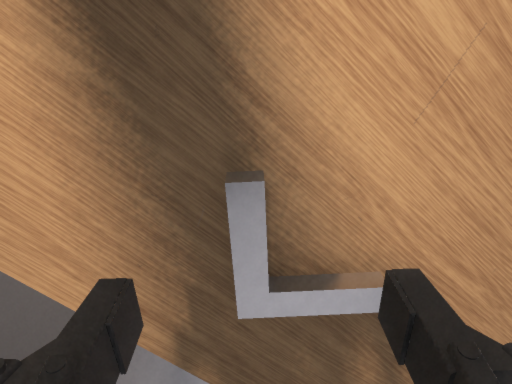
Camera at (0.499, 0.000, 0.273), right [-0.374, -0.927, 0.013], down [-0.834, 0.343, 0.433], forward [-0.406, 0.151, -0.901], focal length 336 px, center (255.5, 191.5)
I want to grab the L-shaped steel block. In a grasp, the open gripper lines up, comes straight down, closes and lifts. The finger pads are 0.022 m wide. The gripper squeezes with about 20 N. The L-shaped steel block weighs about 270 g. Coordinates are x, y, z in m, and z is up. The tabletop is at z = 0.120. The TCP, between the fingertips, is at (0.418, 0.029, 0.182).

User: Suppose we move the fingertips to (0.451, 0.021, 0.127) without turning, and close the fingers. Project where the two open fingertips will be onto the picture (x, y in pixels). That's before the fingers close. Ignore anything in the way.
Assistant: (154, 159) and (341, 152)

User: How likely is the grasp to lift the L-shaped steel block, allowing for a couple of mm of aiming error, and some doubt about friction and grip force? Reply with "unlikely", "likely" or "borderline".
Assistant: borderline
